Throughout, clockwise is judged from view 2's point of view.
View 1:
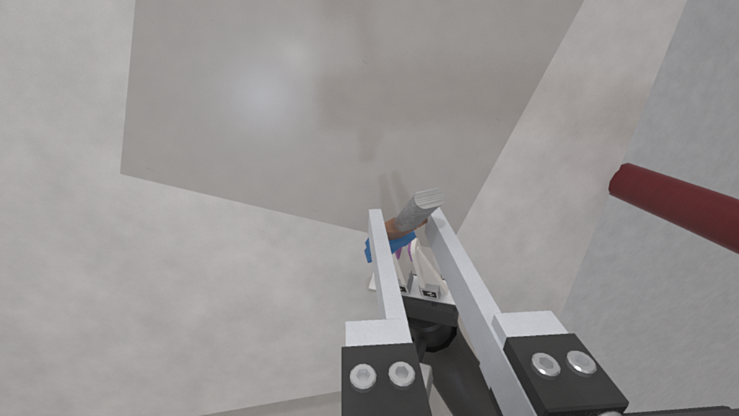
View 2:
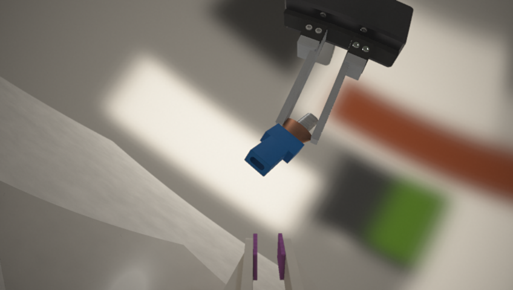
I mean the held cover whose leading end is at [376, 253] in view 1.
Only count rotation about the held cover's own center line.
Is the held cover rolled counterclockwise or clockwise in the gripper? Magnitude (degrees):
clockwise, 14 degrees

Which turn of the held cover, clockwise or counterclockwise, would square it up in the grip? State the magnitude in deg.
counterclockwise, 14 degrees
